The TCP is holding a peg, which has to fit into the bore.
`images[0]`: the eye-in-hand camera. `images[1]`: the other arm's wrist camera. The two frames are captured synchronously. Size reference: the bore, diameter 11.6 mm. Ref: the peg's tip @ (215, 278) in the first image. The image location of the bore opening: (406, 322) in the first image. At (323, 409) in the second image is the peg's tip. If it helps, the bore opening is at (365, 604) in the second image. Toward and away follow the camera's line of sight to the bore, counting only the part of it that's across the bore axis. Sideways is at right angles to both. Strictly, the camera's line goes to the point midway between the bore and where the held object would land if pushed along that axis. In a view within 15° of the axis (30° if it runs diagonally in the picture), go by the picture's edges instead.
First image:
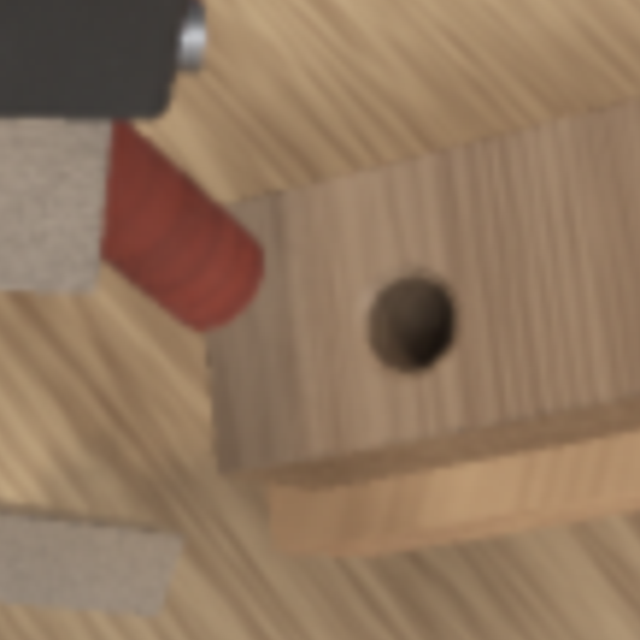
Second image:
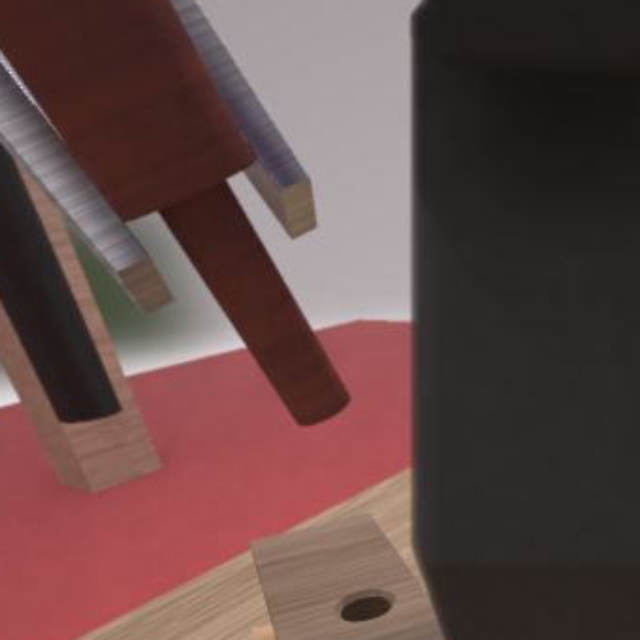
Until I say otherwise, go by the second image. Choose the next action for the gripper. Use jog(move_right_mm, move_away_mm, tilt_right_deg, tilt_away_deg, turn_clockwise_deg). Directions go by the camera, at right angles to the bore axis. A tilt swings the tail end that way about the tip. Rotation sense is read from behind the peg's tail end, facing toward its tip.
jog(-1.7, 3.0, 18, 6, 0)
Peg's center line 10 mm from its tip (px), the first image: (161, 231)
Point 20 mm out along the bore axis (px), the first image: (341, 297)
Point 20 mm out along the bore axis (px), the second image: (344, 525)
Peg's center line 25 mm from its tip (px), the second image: (240, 273)
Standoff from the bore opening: 45 mm
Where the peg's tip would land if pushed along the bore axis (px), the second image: (374, 609)
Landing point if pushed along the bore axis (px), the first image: (383, 338)
